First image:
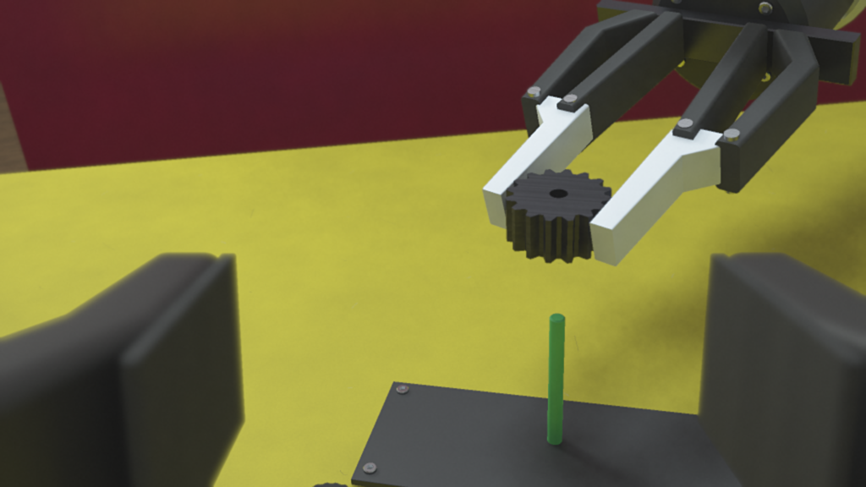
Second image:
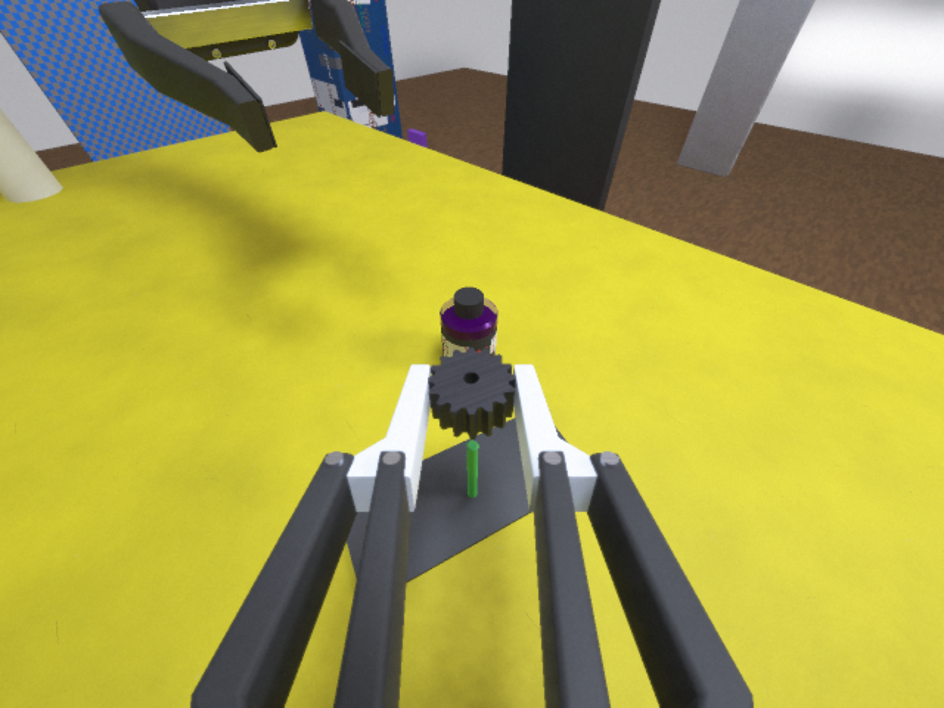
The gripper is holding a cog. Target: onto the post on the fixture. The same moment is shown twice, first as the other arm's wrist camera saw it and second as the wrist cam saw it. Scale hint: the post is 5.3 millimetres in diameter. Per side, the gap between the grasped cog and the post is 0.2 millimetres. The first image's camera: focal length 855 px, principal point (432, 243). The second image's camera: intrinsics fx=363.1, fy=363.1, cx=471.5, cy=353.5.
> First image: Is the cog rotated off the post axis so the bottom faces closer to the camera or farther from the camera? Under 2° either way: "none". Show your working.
Bottom at (557, 235)
10 mm back along its center line: (558, 207)
If it were straight, that would be at (558, 206)
The difference has a component of 0.8 px closer to the camera
At about 1.48 px/mm, that's 0.8 / 1.48 = 0.5 mm
Its top leans asin(0.5 / 10) = 3° that way, so its bottom points farther from the camera
=> farther

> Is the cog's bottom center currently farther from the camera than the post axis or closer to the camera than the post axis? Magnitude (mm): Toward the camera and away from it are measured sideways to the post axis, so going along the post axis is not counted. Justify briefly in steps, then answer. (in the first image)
The first image: bottom at (557, 235), post at (557, 316)
The second image: bottom at (472, 403), post at (472, 445)
Let g be the gap along the axis, d the offset away from the first image's camera, and s the offset to the right in the first image
s ≈ -0.3 mm
In the first image it looks 25.5 mm out along the axis: 0.83 g + 0.56 d = 25.5
In the second image it looks 15.9 mm out along the axis: 0.48 g - 0.73 d - 0.48 s = 15.9
Solving: g = 31.4 mm, d = -1.0 mm
=> closer, 1.0 mm

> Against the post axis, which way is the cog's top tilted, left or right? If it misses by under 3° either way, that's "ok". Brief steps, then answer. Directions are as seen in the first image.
Bottom at (557, 235)
10 mm back along its center line: (558, 207)
If it were straight, that would be at (558, 206)
The difference has a component of 0.1 px left
At about 3.29 px/mm, that's 0.1 / 3.29 = 0.0 mm
Its top leans asin(0.0 / 10) = 0° that way
=> ok

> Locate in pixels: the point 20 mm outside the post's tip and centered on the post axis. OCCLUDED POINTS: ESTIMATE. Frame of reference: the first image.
(558, 265)

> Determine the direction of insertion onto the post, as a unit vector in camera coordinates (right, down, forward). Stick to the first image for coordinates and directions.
[0.05, 0.87, 0.49]

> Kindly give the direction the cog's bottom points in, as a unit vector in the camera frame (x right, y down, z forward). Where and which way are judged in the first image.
[0.06, 0.84, 0.53]

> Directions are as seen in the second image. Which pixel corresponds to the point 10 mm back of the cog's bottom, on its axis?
(471, 386)

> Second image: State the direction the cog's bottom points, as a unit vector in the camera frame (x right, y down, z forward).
[0.03, 0.72, 0.70]

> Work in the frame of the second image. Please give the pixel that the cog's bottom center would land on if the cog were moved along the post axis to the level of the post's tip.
(472, 443)

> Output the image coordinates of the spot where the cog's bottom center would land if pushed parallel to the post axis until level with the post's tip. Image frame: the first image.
(556, 317)

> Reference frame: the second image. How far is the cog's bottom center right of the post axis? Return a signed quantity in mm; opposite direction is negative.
-0.1
